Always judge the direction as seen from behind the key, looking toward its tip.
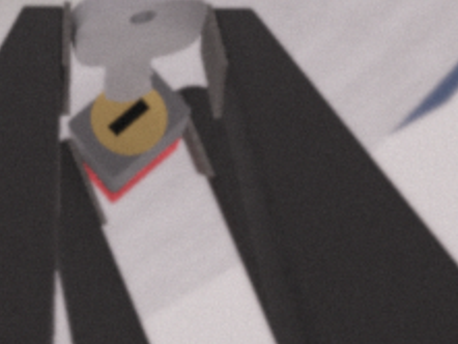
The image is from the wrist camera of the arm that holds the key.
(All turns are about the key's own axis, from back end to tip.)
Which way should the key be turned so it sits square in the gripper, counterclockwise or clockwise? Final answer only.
Clockwise
